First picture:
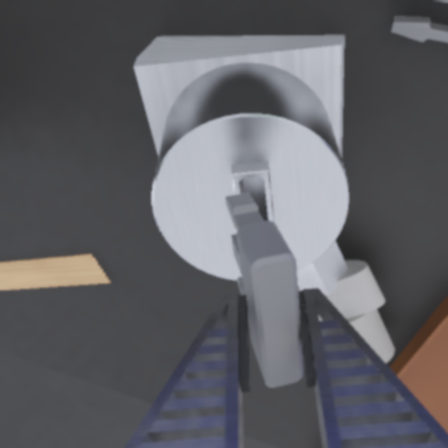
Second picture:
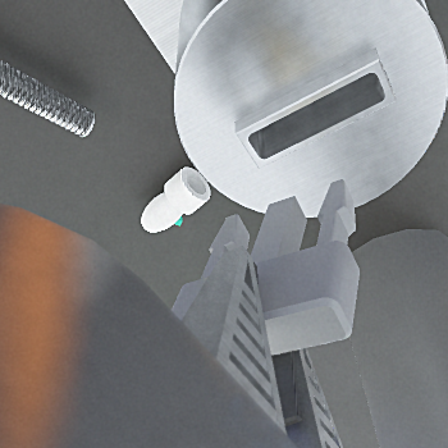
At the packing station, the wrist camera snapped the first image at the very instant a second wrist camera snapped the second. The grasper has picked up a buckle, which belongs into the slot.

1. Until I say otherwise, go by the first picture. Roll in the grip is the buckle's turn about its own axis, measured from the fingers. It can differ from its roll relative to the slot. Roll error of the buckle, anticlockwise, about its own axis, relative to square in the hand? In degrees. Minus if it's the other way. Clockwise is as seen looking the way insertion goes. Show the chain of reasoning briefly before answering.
Across its leading end, its midline runs from (231, 244) to (254, 239)
Square in the fingers, that would run from (231, 243) to (254, 240)
So it's rolled about 1° anticlockwise
=> 1
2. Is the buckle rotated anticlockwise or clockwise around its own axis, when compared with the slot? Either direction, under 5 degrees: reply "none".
none
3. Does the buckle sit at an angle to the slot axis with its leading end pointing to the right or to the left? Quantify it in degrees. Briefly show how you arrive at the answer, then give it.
Leading end at (243, 241)
30 mm back along its center line: (266, 296)
If it were straight, that would be at (245, 315)
The difference has a component of 21.9 px to the right
At about 3.94 px/mm, that's 21.9 / 3.94 = 5.6 mm
Its rear end leans asin(5.6 / 30) = 11° that way, so its leading end points to the left
=> left, 11 degrees
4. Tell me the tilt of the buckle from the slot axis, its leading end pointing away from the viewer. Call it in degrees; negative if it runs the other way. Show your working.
If it were straight, the buckle would be seen about 39° from end-on
It's seen about 29° from end-on
Its rear end leans 39 - 29 = 10° toward the viewer, so its leading end points away from the viewer
=> 10
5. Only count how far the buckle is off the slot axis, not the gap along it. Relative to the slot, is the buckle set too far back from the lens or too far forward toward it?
Too far forward toward the lens, 11.4 mm.
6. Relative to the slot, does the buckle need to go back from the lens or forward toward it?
Back from the lens, 11.4 mm.
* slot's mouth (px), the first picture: (256, 221)
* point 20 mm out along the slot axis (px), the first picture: (258, 259)
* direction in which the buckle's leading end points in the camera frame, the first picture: [-0.25, -0.57, 0.78]
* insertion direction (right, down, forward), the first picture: [-0.06, -0.73, 0.68]
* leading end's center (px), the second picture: (288, 211)
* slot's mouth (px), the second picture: (315, 118)
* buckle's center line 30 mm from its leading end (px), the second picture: (263, 293)
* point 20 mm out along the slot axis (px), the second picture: (325, 164)
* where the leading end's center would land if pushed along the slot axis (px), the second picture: (280, 150)
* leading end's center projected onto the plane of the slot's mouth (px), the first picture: (241, 194)
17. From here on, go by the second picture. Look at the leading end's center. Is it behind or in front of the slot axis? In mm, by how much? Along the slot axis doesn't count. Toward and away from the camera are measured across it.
behind, 7.1 mm
